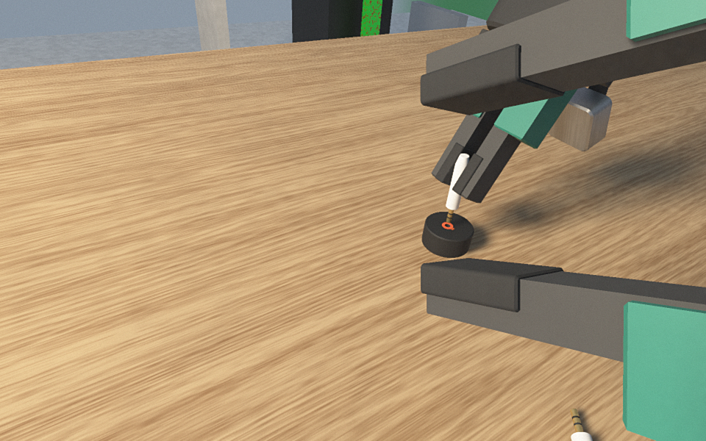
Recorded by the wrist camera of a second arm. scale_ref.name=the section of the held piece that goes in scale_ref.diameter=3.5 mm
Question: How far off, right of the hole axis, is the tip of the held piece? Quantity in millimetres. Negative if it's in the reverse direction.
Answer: 0.0

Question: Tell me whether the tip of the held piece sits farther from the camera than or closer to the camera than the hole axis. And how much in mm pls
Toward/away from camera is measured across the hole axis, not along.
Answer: 0.1 mm farther
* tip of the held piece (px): [448, 221]
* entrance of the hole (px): [447, 225]
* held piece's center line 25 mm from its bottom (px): [455, 193]
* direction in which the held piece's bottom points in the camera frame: [-0.06, 0.80, 0.59]
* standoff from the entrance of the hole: 3.3 mm
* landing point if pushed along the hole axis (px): [447, 225]
